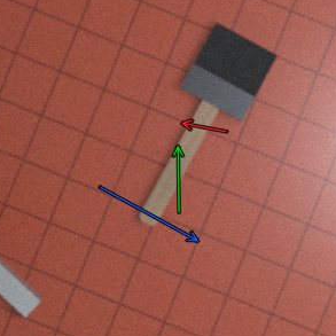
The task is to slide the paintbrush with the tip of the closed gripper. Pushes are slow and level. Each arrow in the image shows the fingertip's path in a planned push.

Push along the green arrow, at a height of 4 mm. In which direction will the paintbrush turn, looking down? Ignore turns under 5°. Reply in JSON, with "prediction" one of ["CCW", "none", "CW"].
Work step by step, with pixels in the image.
The push goes from (179, 212) to (178, 146).
In the image, it goes mostly up.
The center of mass is at (211, 104).
The push's line passes left of the center of mass.
Pushing up, left of the center of mass, turns it clockwise.
Answer: {"prediction": "CW"}
